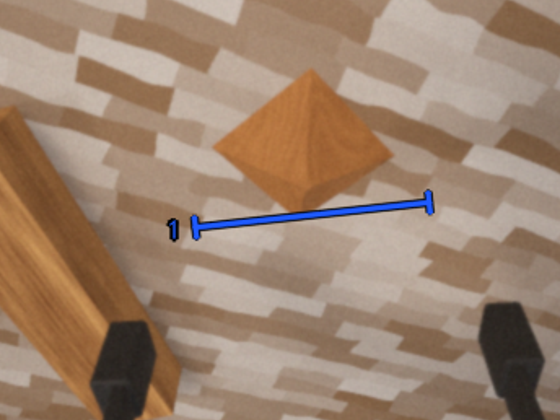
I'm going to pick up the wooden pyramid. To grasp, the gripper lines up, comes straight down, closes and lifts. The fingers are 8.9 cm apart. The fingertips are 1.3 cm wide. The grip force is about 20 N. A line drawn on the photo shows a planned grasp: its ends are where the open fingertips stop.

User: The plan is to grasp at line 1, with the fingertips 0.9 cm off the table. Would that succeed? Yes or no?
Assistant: No
